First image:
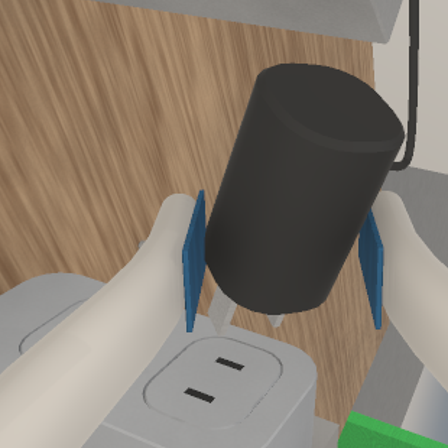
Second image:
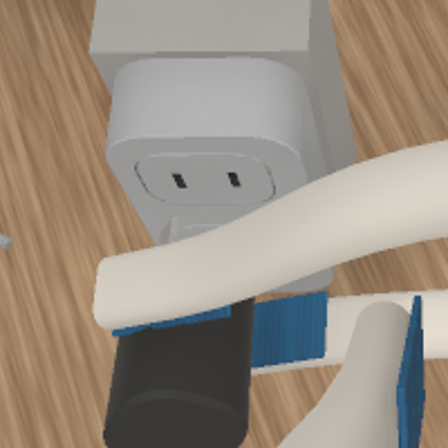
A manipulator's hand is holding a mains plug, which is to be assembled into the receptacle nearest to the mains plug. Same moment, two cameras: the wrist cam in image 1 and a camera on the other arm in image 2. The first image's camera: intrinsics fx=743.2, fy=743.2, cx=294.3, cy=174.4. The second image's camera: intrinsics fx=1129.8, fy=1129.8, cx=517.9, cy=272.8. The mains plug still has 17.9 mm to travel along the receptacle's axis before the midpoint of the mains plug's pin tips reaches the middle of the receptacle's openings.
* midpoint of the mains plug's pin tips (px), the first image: (243, 321)
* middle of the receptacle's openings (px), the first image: (215, 379)
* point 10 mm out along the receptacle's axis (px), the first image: (215, 341)
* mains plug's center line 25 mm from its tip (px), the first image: (279, 232)
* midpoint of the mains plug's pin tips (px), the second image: (197, 235)
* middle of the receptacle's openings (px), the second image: (206, 180)
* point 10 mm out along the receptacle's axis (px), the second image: (203, 218)
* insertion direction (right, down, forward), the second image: [-0.03, -0.91, 0.42]
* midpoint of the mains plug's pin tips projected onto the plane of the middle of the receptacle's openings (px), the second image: (203, 165)
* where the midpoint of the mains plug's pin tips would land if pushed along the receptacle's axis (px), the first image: (241, 391)

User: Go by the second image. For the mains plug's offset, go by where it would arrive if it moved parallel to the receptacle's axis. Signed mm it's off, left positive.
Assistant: 1.0 mm

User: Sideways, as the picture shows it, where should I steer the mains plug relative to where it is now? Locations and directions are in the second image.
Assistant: Further right

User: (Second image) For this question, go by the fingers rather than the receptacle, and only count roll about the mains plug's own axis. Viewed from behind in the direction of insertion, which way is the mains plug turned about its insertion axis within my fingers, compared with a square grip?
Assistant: Anticlockwise

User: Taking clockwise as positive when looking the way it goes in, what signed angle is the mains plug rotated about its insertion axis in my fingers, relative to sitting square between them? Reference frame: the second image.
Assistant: -25°

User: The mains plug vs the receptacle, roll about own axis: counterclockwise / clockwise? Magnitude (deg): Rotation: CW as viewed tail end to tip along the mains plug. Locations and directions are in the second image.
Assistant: 35° clockwise

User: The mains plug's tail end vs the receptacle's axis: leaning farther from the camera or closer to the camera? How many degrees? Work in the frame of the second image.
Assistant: 20° closer

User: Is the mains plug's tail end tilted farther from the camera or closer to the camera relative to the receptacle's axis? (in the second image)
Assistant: closer

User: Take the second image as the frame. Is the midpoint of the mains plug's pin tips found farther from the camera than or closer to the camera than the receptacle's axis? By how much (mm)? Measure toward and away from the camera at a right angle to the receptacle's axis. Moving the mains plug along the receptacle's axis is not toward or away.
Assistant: 7.1 mm closer

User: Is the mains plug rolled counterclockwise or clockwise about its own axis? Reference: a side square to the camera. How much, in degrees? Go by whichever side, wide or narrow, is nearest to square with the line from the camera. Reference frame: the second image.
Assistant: 20° clockwise

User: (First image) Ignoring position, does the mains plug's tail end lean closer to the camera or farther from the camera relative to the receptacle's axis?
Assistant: closer
